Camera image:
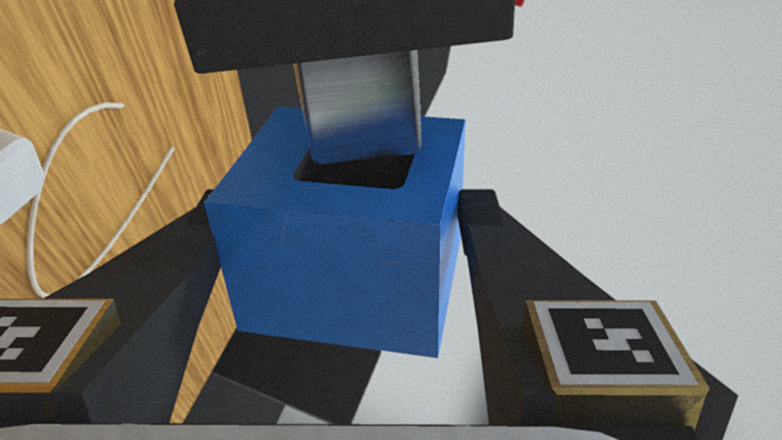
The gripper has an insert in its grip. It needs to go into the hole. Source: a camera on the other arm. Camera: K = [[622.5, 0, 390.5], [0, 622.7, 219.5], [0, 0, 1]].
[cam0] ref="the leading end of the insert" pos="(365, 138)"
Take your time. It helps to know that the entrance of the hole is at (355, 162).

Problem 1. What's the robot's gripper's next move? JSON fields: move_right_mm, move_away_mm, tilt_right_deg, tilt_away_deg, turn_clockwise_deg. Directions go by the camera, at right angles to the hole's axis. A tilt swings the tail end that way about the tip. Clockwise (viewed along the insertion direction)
{"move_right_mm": -2.3, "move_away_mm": -1.1, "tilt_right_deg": 3, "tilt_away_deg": 4, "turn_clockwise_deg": 17}

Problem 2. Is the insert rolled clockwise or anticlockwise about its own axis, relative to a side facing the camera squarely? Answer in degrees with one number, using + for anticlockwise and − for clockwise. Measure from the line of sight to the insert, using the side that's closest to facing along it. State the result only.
-1

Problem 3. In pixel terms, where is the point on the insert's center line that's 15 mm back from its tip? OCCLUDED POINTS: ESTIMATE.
(356, 66)

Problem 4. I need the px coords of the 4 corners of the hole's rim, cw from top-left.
(314, 138), (417, 146), (402, 190), (289, 180)

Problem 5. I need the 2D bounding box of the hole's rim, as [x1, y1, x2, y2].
[289, 138, 417, 190]

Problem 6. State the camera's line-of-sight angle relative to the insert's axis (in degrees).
57

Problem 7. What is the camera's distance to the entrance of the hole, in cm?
12.2 cm

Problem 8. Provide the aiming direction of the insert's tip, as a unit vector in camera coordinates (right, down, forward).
[0.08, 0.76, 0.65]

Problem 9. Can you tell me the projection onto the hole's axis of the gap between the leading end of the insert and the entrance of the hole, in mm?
4.6

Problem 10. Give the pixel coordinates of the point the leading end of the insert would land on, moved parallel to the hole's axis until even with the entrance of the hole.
(366, 159)
